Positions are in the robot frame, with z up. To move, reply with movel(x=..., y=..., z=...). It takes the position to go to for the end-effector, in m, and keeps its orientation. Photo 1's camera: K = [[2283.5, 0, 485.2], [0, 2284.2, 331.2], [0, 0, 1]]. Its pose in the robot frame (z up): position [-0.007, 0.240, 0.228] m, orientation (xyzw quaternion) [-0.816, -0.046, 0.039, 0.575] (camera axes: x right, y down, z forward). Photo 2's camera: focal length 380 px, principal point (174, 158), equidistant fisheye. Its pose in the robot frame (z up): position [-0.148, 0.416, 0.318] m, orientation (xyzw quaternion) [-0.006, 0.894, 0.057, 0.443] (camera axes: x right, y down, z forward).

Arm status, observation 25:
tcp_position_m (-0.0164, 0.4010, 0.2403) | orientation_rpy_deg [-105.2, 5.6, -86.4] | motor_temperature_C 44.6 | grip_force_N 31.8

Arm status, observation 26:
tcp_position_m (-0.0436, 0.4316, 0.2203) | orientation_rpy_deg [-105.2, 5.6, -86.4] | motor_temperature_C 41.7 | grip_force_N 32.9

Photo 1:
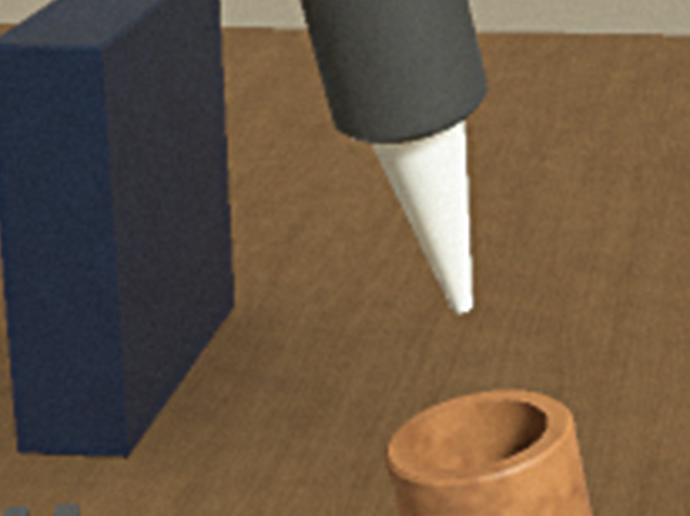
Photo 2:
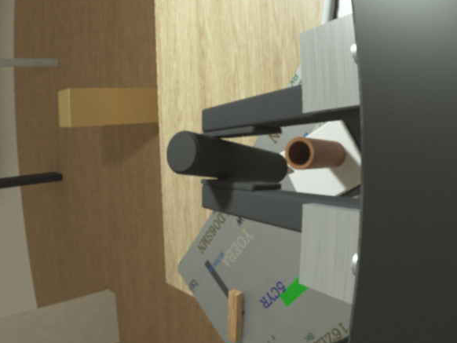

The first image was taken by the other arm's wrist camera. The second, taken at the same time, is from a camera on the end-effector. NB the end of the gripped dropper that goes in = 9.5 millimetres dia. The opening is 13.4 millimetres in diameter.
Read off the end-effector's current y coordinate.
0.4316
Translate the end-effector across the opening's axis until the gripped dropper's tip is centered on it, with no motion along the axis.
movel(x=-0.0426, y=0.4223, z=0.2194)
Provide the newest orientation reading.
[-105.2, 5.6, -86.4]
